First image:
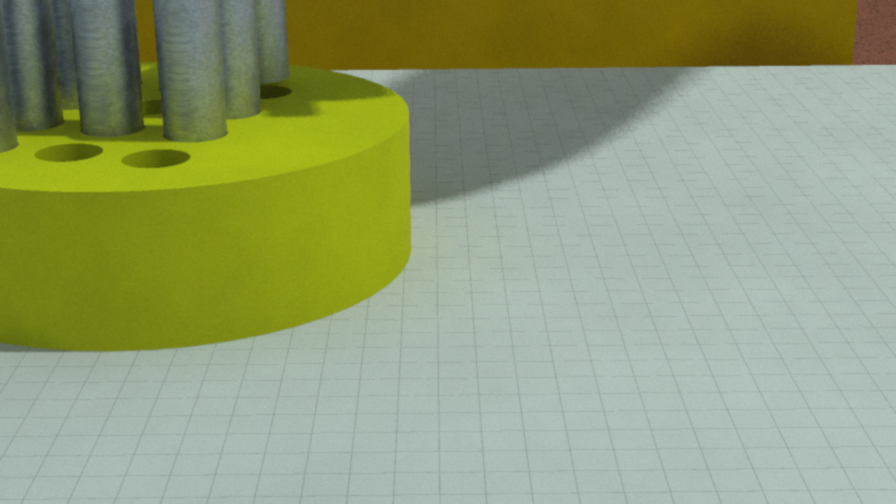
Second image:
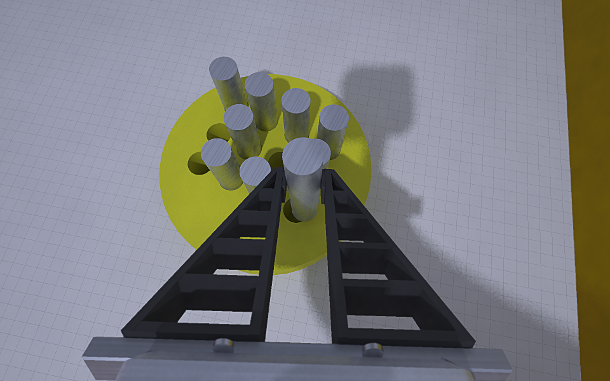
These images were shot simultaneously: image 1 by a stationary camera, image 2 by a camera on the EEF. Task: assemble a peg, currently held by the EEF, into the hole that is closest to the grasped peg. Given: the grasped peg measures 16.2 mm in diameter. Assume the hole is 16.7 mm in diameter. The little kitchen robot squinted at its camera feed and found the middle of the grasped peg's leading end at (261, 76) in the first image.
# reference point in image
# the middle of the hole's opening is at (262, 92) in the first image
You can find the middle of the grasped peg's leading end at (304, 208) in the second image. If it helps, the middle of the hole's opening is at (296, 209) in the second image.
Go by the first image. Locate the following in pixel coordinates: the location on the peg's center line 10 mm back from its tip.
(259, 42)
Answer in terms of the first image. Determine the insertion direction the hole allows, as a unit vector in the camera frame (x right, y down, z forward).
[0.01, 0.94, 0.34]
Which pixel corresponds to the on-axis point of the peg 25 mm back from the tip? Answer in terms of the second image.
(304, 196)
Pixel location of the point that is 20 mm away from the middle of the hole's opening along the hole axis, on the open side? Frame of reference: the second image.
(295, 201)
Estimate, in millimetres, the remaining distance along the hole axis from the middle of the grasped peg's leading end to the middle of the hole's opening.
3.4 mm
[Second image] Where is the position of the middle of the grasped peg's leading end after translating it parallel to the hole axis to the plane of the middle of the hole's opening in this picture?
(304, 210)
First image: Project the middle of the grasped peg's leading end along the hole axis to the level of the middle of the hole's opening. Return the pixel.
(262, 88)
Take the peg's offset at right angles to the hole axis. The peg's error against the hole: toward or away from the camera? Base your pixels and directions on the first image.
Away
